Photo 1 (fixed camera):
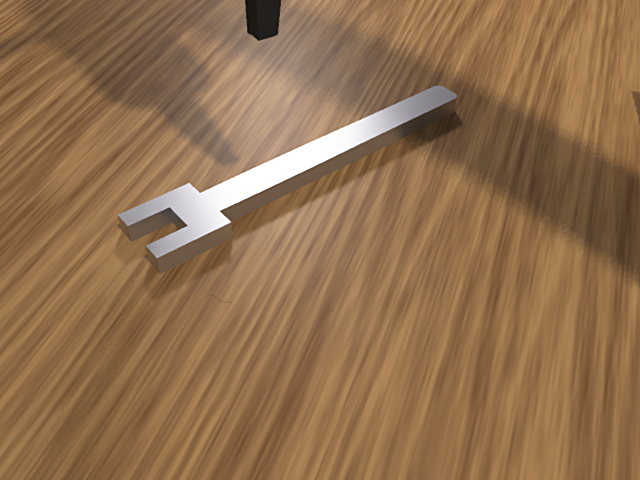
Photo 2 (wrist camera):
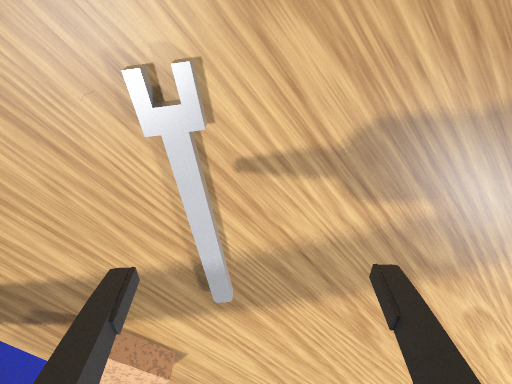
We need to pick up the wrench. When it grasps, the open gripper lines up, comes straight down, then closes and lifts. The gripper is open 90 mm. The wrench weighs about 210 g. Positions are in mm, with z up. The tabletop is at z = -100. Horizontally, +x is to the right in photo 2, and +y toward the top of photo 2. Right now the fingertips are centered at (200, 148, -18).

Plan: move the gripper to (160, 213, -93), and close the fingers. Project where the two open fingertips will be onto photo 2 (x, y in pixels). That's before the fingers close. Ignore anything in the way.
(71, 54) and (264, 52)

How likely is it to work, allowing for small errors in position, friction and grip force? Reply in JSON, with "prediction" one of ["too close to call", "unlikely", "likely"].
{"prediction": "unlikely"}

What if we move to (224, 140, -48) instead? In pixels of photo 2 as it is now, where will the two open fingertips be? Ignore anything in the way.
(209, 235) and (395, 233)

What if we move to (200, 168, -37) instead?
(142, 202) and (365, 199)

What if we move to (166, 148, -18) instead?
(49, 273) and (282, 270)

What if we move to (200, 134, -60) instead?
(168, 228) and (339, 226)

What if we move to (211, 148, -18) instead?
(167, 272) and (399, 269)

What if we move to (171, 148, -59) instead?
(103, 209) and (285, 207)

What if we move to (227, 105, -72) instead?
(224, 250) and (371, 248)

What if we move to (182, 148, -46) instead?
(117, 225) and (312, 223)
